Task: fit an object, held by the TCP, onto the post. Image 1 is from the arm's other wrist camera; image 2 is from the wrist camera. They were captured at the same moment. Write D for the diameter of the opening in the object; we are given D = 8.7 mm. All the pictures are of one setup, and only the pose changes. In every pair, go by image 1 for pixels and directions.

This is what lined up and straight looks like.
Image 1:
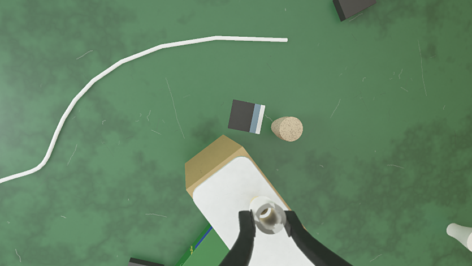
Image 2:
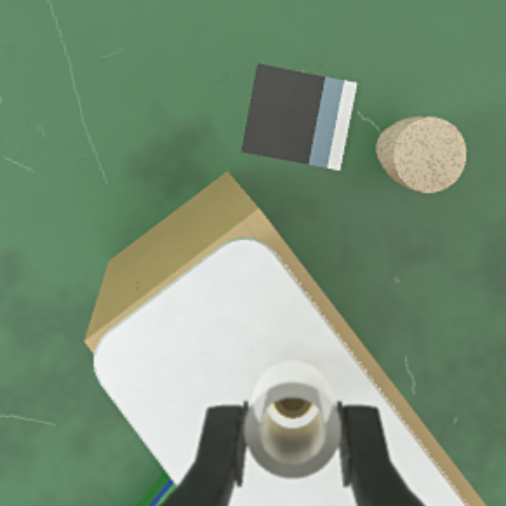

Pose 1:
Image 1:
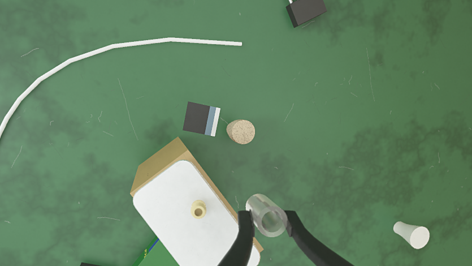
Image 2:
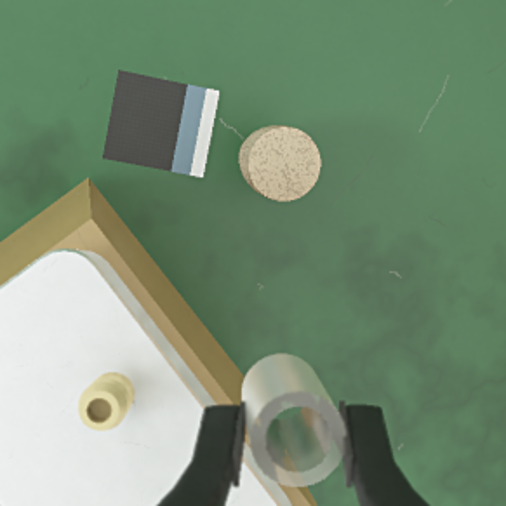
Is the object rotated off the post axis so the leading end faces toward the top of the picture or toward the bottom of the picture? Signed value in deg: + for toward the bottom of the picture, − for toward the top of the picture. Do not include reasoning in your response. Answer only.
-5

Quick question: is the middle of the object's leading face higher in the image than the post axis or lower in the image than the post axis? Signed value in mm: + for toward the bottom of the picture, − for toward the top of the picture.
-3.4

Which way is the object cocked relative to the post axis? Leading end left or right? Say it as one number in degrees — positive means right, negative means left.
-1
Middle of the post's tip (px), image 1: (198, 212)
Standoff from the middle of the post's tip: 5.7 mm

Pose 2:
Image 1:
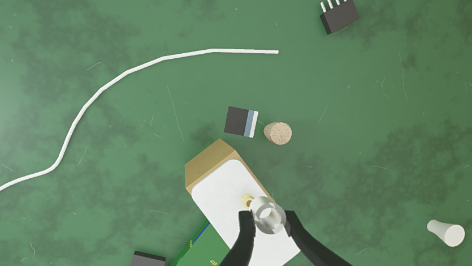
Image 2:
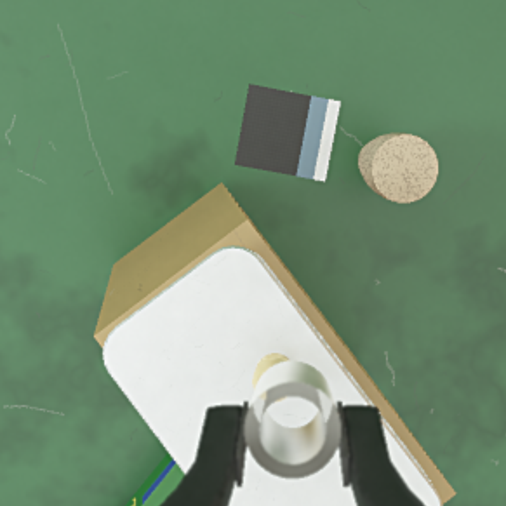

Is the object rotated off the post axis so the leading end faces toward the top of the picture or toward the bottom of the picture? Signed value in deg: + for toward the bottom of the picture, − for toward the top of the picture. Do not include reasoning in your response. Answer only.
0

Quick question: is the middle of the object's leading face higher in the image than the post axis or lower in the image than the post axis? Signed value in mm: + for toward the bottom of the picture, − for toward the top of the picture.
-1.0

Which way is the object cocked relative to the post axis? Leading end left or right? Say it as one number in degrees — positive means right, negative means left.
0
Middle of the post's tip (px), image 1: (249, 203)

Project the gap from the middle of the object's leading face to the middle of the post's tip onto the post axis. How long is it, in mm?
Hard to tell at this size: about 19 to 38 mm. A closer look would settle it.
